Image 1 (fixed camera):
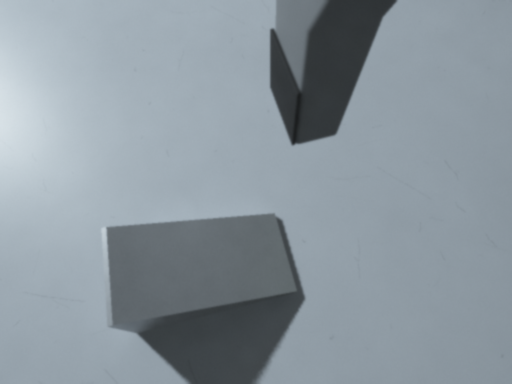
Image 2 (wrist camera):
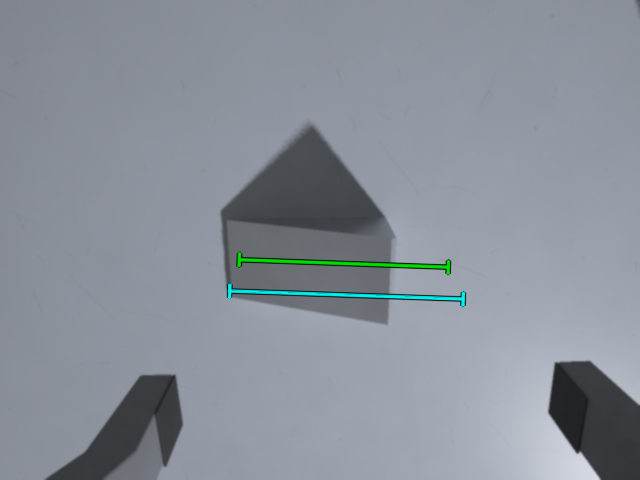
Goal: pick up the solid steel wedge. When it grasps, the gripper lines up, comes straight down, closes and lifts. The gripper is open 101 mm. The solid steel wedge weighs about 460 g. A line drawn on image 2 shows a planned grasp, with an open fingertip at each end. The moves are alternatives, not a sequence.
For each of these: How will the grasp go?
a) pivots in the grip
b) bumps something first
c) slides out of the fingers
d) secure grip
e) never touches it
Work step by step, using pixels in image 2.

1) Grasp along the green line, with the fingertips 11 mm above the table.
Open fingertips: (239, 259) and (448, 267)
Way in: clear.
The fingers overlap it by 22 mm from their tips.
They meet a corner or a slope.
That's too steep for friction to hold.
Answer: c

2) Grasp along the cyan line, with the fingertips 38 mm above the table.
Open fingertips: (229, 291) and (463, 299)
Way in: clear.
Between the pads: nothing. They close 4 mm short of it.
Answer: e
